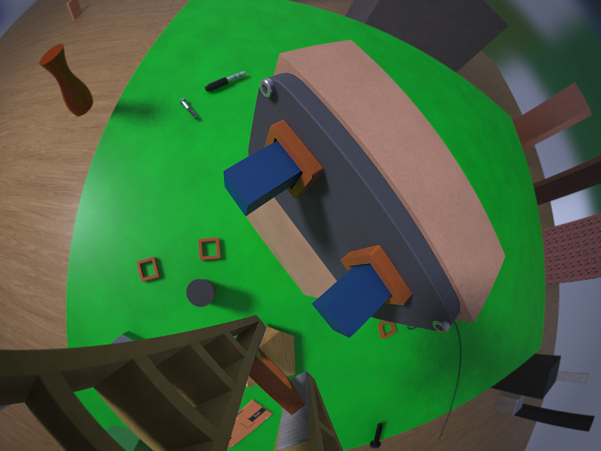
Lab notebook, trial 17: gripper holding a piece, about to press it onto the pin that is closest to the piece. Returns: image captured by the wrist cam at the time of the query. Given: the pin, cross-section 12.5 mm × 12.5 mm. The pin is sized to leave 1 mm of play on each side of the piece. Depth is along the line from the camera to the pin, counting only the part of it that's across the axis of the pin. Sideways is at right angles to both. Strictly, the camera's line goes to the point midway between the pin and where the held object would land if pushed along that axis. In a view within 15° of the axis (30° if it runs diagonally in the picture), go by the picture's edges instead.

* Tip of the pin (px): (329, 320)
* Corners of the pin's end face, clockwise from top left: (311, 303), (325, 308), (349, 338), (333, 330)
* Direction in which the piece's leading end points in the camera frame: [0.75, -0.56, 0.34]
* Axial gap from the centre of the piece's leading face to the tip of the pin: 22.7 mm
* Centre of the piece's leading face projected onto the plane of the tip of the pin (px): (331, 322)
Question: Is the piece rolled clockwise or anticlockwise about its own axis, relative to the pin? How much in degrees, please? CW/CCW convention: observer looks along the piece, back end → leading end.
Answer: 0 degrees
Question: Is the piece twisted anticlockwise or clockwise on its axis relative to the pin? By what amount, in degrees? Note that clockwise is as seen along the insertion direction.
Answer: 0 degrees
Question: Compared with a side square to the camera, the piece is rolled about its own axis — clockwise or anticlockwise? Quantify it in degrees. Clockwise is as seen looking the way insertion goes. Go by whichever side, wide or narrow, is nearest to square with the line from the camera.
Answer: 23 degrees clockwise
